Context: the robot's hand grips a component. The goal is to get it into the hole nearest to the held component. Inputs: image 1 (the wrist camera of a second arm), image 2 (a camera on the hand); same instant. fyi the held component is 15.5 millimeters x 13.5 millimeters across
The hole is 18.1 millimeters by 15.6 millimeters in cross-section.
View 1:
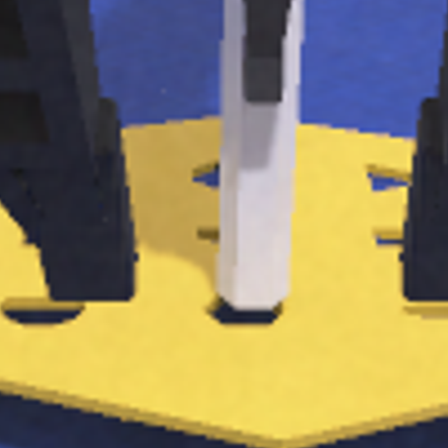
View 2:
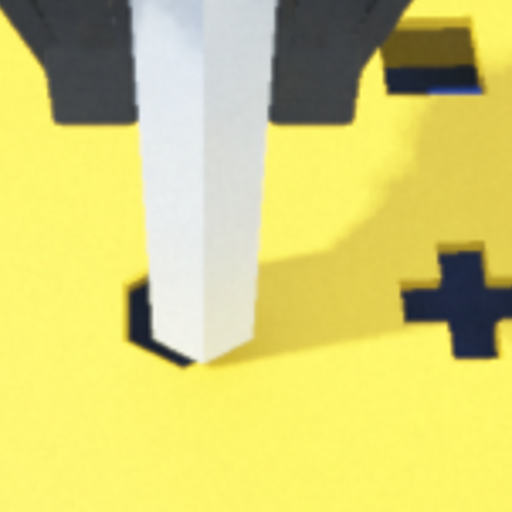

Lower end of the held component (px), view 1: (252, 294)
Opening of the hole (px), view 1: (244, 308)
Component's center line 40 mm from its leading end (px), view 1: (259, 119)
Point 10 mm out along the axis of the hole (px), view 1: (245, 267)
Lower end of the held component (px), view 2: (203, 313)
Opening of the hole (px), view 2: (182, 309)
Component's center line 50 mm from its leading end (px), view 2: (203, 89)
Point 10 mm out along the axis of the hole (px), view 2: (181, 273)
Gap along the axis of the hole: 2 mm
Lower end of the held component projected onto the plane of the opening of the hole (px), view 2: (203, 320)
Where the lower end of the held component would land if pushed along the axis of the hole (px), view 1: (252, 303)

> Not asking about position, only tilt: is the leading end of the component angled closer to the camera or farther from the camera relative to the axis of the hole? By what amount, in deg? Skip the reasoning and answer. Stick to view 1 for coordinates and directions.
0°

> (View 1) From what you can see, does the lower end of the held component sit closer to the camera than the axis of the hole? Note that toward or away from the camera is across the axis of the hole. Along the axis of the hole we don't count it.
No

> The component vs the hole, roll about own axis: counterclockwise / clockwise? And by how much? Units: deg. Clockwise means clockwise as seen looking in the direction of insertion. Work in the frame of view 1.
Clockwise, 2°

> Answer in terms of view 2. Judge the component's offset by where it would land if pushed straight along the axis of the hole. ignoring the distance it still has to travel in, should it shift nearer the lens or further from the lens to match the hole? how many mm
further from the lens, 2 mm

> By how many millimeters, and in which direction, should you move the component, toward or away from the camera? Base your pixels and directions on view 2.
2 mm away from the camera
